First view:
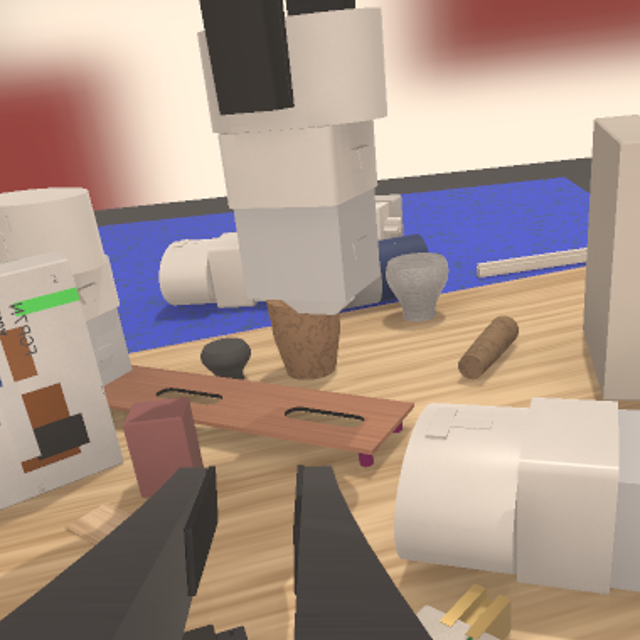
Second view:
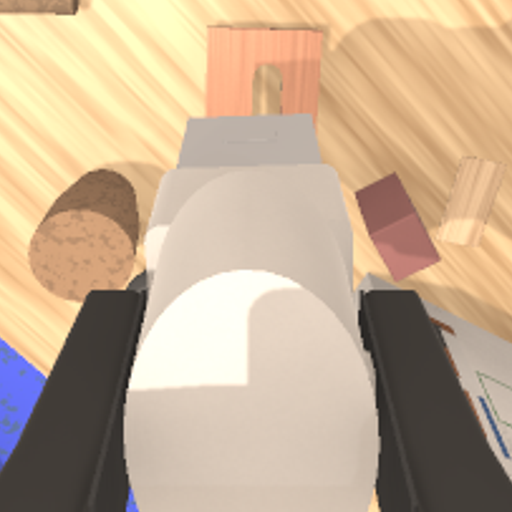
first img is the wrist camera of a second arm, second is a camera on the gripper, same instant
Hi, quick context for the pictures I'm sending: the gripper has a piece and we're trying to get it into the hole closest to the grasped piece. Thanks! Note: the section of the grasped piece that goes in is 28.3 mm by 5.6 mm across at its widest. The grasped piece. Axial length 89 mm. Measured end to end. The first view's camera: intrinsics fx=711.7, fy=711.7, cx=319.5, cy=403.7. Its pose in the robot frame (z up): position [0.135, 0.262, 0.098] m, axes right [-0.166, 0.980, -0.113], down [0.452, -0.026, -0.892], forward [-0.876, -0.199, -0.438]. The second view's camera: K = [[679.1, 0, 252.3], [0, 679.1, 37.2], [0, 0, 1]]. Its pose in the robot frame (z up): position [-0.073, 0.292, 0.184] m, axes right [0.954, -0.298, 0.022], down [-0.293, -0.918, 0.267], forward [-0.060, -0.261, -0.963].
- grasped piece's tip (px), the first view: (317,312)
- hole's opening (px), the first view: (323,416)
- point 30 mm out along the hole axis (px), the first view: (313,339)
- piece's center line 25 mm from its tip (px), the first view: (309,240)
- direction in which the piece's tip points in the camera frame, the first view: [0.10, 0.90, 0.42]
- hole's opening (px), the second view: (266,112)
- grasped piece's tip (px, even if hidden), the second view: (252,165)
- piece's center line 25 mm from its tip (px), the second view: (252,214)
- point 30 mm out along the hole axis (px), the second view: (270,152)
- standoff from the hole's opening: 38 mm
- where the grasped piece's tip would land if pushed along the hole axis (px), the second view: (249,112)
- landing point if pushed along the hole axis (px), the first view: (329,410)
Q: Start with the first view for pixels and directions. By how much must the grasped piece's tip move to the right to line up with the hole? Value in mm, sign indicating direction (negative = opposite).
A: -2
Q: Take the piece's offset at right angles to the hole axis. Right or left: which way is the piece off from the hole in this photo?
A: It's off to the right.
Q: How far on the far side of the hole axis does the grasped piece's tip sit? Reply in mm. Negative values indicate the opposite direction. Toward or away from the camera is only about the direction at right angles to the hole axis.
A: +5
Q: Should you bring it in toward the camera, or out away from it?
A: In toward the camera
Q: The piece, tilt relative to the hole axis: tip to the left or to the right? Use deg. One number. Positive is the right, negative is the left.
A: -1
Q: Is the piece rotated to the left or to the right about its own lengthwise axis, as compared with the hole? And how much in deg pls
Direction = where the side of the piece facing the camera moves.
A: 4 deg right
